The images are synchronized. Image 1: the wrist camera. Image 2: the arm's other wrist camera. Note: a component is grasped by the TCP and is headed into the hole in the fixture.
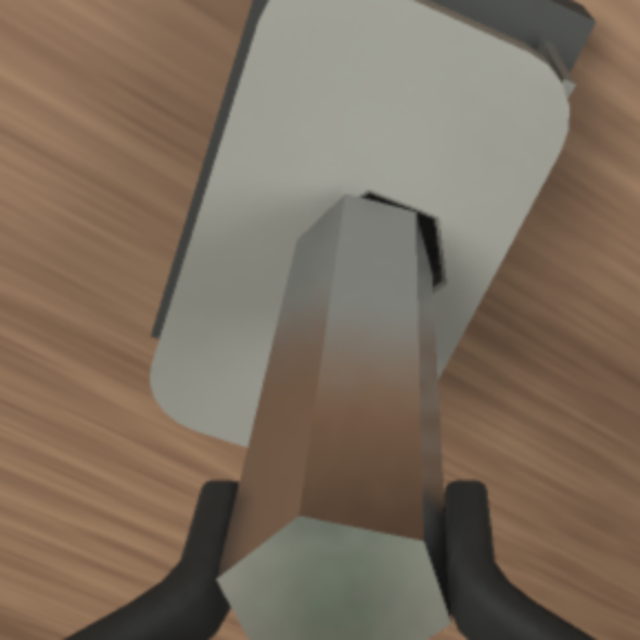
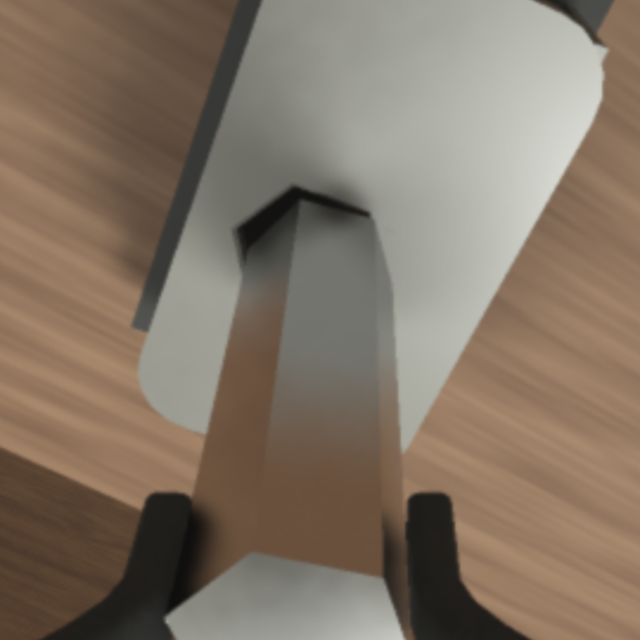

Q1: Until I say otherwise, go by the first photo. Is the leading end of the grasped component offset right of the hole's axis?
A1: No
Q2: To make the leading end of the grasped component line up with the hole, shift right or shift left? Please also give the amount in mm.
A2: 3 mm right
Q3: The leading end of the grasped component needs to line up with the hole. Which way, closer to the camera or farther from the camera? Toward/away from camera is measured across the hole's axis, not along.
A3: Farther
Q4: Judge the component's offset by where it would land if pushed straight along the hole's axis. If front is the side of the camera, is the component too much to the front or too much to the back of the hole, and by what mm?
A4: Too much to the front, 1 mm.
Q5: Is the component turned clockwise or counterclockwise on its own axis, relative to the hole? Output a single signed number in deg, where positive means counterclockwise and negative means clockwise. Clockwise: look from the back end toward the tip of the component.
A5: 7
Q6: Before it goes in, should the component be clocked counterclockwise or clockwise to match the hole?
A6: clockwise
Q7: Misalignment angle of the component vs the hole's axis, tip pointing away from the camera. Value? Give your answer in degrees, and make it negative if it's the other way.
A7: 0
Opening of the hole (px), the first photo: [379, 259]
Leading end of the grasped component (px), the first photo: [365, 257]
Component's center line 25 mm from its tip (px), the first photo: [360, 308]
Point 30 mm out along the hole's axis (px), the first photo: [376, 320]
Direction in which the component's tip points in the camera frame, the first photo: [0.00, -0.56, 0.83]
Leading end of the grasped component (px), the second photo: [321, 267]
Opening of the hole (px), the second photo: [306, 256]
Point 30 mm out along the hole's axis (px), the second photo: [299, 323]
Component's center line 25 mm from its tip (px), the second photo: [316, 322]
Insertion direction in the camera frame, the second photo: [0.00, -0.56, 0.83]
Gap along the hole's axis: 2 mm
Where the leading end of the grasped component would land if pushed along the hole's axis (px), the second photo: [321, 262]
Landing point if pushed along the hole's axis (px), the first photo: [365, 253]
